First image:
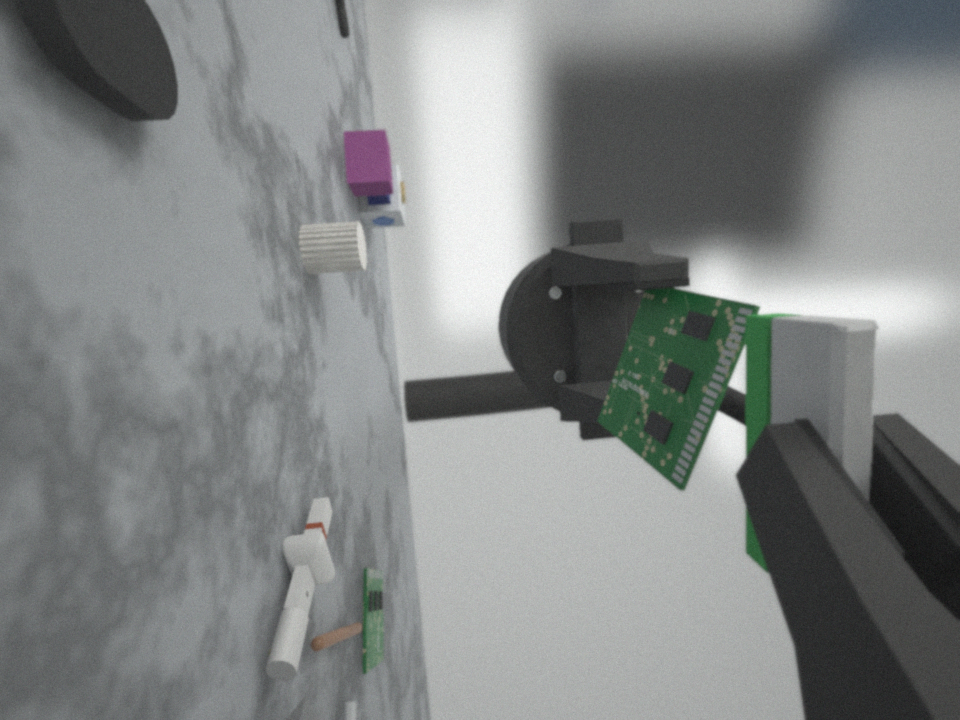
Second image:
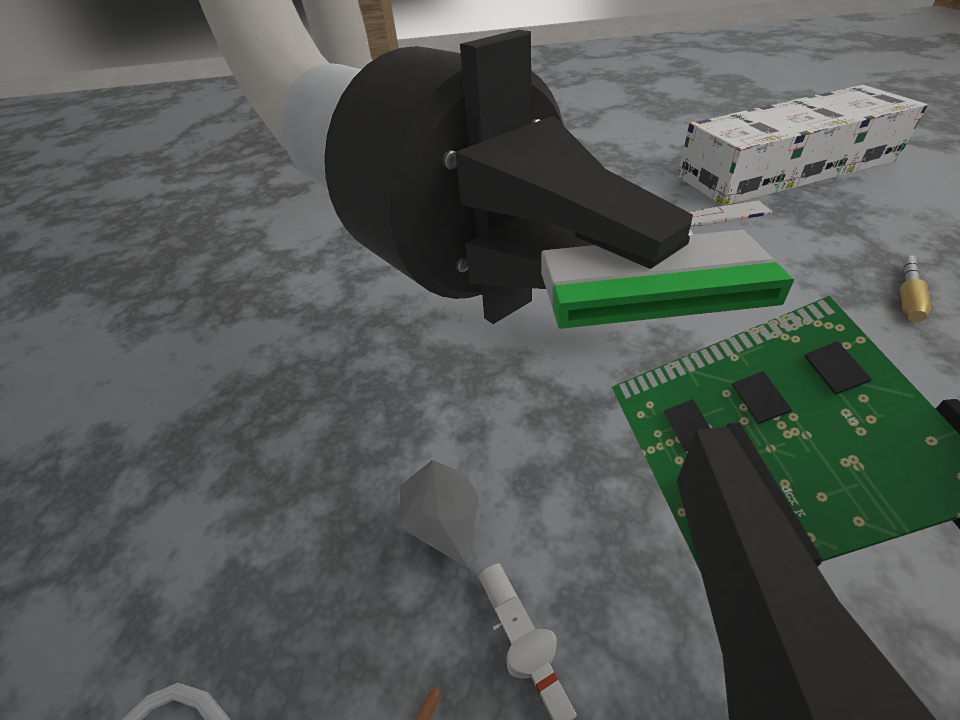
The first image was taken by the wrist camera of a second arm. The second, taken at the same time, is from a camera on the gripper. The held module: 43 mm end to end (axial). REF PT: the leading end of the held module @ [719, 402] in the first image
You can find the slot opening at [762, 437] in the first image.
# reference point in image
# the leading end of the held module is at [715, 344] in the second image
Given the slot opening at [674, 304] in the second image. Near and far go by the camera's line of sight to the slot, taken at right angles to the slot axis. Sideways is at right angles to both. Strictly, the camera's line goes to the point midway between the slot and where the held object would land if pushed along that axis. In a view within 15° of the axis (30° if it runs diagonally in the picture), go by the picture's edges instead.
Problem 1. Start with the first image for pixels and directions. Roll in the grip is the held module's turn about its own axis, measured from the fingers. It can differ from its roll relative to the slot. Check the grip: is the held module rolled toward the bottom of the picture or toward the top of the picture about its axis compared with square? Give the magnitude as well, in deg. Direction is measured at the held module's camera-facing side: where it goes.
20° up
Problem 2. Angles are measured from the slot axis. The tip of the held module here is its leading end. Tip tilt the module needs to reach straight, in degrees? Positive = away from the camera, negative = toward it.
-14°
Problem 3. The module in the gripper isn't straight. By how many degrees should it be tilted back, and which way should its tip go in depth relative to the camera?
14°, tip toward the camera
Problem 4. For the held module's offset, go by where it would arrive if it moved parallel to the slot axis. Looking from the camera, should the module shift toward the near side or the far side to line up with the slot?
Far side
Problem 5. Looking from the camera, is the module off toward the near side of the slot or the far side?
Near side
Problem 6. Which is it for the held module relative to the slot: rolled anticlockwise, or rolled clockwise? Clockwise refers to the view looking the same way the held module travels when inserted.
anticlockwise
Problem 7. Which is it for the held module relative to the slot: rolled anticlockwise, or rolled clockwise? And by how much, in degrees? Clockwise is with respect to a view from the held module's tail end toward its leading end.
21° anticlockwise
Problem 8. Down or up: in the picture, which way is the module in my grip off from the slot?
up
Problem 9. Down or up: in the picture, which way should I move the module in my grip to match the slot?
down
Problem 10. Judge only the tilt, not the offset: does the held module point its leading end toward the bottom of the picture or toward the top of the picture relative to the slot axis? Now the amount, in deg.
2° down
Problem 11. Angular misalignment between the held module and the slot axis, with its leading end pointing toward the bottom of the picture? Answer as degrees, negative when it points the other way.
+2
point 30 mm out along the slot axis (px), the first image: [694, 403]
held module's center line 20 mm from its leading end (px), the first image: [667, 376]
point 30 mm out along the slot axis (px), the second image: [738, 405]
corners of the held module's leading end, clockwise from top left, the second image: [613, 385], [826, 296], [825, 300], [614, 388]
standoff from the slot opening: 11 mm
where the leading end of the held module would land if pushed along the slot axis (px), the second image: [694, 313]
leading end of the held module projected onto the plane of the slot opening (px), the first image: [746, 414]
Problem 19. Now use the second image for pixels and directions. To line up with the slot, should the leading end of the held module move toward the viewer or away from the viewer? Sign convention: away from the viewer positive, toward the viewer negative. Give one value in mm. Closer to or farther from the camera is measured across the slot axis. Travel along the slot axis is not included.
-6
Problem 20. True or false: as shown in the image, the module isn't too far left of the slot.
True
